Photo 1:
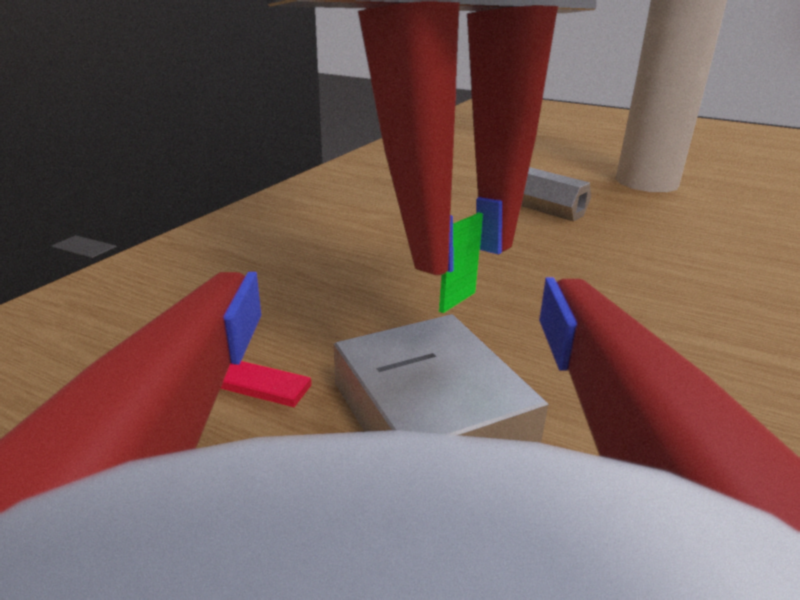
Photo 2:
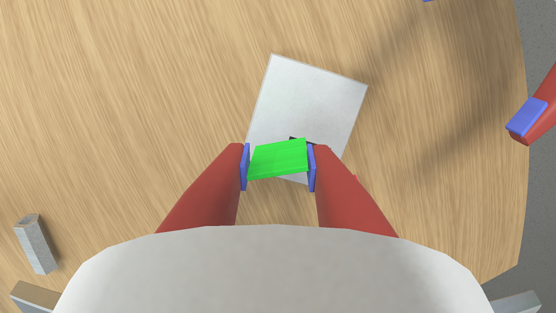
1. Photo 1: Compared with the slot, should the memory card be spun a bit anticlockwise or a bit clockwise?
clockwise

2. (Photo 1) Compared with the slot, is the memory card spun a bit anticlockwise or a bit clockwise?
anticlockwise

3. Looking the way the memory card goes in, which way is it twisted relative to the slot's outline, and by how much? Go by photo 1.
Counterclockwise, 29°

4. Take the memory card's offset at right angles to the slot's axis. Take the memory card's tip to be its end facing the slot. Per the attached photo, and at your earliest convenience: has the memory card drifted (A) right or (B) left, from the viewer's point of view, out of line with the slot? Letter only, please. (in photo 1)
A

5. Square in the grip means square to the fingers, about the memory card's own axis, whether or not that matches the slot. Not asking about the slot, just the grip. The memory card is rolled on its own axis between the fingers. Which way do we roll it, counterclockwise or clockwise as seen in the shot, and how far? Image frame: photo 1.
Clockwise, 13°

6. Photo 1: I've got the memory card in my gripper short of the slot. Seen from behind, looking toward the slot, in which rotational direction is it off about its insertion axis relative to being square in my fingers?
Counter-clockwise

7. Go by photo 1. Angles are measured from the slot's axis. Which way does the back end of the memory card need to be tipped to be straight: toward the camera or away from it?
The back end needs to be tipped toward the camera.

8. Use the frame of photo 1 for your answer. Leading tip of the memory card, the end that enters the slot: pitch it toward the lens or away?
Away

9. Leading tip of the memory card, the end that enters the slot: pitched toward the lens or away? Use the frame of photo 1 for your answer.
Toward the lens

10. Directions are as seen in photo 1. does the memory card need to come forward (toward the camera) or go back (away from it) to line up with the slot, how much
forward, 7.2 mm

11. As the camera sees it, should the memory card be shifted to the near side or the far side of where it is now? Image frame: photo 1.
the near side

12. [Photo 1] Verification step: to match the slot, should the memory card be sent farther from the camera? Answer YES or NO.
NO
